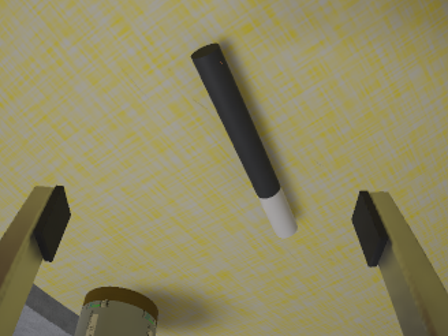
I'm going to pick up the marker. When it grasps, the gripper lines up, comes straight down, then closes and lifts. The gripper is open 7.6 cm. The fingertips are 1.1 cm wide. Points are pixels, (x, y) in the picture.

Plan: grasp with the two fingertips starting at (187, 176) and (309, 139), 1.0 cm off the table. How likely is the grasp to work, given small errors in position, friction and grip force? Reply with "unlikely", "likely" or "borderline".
borderline
